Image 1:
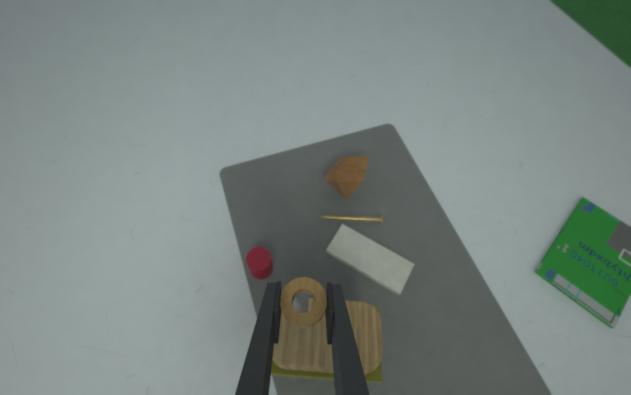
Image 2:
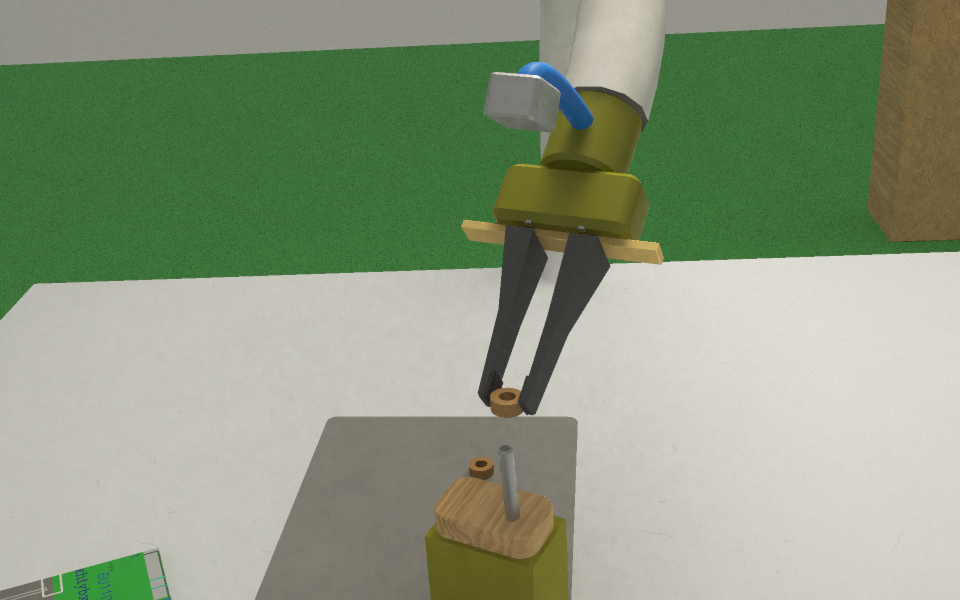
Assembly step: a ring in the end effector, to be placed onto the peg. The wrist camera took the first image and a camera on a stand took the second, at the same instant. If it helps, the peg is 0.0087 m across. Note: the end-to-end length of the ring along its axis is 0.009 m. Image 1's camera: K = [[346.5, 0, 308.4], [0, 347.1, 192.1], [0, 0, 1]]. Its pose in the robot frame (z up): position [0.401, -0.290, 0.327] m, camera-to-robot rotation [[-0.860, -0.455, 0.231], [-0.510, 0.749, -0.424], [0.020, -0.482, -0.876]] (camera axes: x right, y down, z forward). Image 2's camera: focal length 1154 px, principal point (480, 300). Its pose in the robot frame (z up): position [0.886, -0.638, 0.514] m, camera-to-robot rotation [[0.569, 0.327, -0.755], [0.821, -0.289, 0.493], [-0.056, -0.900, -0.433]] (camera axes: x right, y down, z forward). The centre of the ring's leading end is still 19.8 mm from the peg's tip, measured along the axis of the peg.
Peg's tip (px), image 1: (301, 294)
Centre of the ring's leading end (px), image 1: (303, 304)
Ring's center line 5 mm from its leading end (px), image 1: (303, 302)
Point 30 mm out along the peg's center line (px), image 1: (301, 271)
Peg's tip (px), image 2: (505, 448)
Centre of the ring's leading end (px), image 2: (507, 409)
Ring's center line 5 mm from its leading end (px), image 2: (507, 401)
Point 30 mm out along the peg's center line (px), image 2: (500, 406)
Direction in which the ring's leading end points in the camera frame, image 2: [0.03, 0.90, 0.43]
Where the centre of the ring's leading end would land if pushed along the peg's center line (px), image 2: (510, 436)
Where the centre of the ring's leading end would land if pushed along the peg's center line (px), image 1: (303, 316)
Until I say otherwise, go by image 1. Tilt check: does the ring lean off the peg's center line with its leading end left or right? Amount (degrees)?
Right, 2°
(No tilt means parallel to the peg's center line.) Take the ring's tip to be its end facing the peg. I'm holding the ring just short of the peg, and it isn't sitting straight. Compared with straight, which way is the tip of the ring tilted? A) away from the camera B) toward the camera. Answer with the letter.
A
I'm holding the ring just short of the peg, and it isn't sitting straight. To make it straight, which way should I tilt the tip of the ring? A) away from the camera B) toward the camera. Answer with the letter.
B
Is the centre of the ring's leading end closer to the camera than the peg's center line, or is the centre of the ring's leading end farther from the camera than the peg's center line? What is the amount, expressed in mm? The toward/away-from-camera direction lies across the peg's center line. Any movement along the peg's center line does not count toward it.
Closer, 10.9 mm
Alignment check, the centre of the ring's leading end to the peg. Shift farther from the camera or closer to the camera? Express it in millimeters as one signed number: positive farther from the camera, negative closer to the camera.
+10.9
